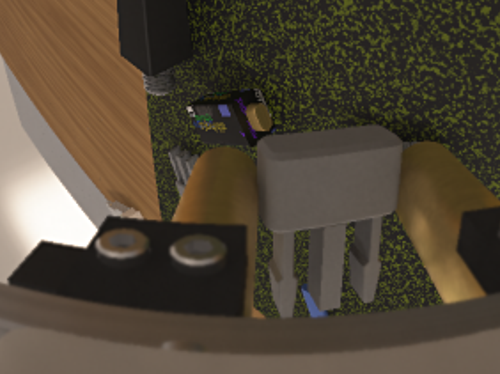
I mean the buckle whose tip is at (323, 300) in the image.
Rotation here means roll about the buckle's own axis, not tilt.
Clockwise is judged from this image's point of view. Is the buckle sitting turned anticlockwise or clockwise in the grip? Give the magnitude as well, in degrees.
Anticlockwise, 14 degrees
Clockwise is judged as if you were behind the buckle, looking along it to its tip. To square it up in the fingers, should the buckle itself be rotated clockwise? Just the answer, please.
Yes
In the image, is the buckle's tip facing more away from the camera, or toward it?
Away
